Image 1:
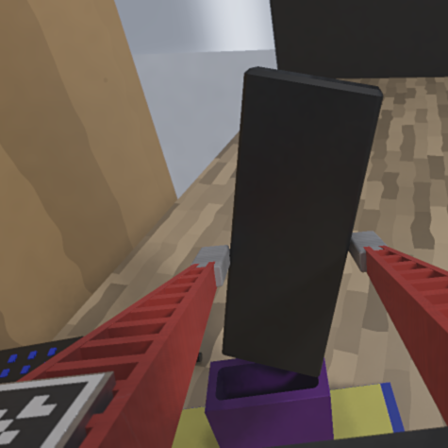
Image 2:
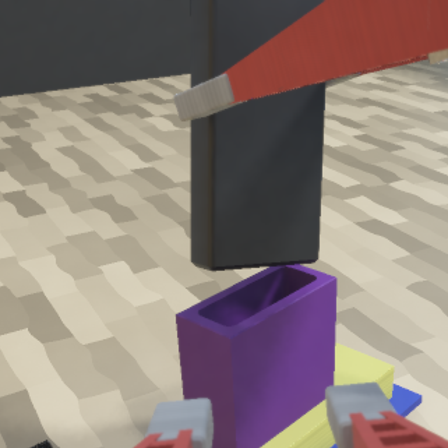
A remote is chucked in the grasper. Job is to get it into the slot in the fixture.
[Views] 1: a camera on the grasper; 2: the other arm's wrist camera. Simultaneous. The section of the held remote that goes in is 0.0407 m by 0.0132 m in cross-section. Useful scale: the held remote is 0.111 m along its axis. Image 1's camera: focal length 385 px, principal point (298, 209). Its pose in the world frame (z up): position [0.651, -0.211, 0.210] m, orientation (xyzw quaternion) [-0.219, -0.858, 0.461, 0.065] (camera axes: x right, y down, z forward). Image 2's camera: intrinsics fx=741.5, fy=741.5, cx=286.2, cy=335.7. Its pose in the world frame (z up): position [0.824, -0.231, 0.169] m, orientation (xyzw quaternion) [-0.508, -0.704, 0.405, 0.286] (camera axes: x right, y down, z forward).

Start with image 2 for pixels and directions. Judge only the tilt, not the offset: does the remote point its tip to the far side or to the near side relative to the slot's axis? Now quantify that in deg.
near side, 16°

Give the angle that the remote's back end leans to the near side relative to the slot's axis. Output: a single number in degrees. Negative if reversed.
-16

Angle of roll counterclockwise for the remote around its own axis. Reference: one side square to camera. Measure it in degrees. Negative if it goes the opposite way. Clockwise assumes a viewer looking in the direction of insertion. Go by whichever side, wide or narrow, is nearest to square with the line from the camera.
34

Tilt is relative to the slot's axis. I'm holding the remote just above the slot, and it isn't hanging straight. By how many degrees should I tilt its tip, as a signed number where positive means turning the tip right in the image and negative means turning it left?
3°

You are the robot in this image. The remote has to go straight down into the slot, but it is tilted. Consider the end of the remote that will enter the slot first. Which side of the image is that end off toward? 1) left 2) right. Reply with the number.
1

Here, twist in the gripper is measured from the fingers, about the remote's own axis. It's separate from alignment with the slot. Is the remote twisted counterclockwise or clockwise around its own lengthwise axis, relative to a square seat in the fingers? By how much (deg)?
clockwise, 14°

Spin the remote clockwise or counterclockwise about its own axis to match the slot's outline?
counterclockwise

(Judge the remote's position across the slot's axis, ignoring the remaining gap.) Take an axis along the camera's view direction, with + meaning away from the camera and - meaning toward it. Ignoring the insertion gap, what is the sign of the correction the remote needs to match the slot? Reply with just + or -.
-

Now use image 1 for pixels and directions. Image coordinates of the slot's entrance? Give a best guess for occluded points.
(267, 377)

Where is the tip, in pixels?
(272, 356)

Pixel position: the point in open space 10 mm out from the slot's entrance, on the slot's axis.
(263, 363)

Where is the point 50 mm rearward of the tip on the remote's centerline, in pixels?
(288, 253)

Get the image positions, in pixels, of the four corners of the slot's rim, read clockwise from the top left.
(218, 367), (315, 355), (319, 387), (214, 401)

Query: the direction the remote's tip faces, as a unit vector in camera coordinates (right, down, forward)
[-0.14, 0.90, 0.41]

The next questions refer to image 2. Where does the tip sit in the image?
(256, 264)

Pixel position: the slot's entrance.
(259, 294)

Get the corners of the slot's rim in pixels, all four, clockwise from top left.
(193, 312), (285, 265), (320, 277), (229, 328)

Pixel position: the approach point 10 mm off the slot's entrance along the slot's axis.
(258, 264)

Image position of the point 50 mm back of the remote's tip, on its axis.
(259, 95)

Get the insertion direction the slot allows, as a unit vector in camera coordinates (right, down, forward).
[0.01, 0.86, 0.51]

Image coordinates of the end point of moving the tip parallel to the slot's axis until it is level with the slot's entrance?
(257, 286)

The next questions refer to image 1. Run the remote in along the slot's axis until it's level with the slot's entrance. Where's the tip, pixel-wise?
(274, 367)

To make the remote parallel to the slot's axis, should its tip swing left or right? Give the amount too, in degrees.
right, 15°

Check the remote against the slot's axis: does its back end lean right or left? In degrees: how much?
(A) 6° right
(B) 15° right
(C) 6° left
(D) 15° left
B
